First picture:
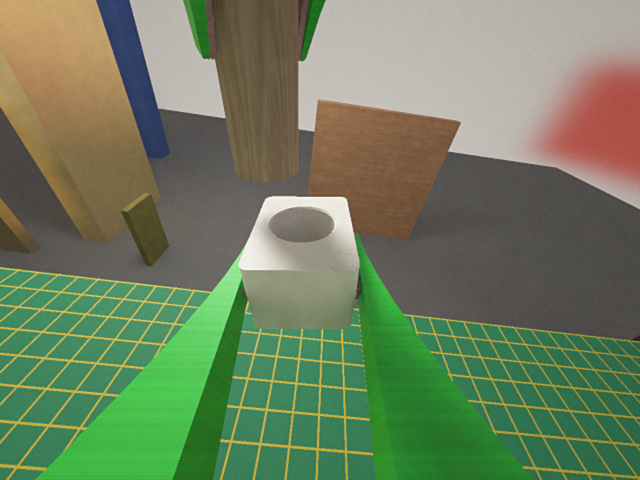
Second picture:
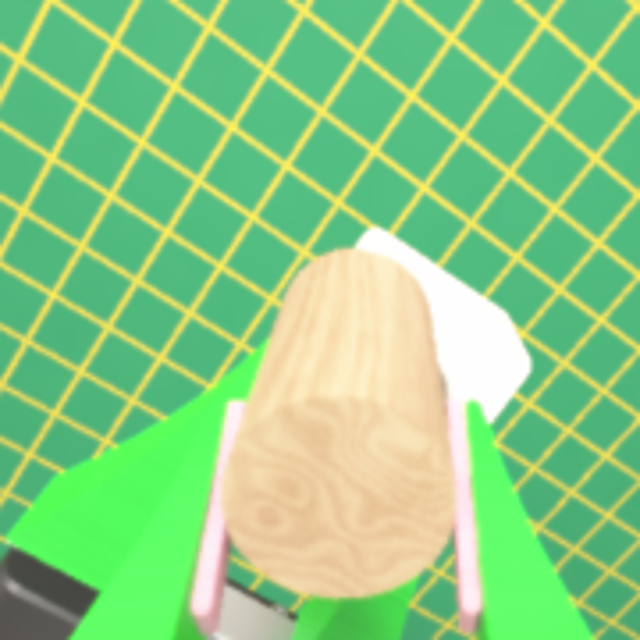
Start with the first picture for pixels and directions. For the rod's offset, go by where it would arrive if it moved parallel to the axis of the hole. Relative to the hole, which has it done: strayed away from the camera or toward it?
away

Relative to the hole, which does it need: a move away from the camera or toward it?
toward

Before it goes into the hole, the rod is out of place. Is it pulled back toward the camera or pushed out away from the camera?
Pushed out

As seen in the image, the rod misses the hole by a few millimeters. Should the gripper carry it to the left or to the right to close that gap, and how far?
To the right, 12 mm

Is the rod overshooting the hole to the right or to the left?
left

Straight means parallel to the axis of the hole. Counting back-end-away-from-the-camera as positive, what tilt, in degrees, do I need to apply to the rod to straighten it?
4.6 degrees

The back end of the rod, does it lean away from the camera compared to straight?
No

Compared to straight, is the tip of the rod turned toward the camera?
No

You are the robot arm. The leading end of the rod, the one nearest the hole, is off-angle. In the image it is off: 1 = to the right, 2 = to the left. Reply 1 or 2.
2

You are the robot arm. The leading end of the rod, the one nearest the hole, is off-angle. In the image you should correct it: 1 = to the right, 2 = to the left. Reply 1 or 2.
1
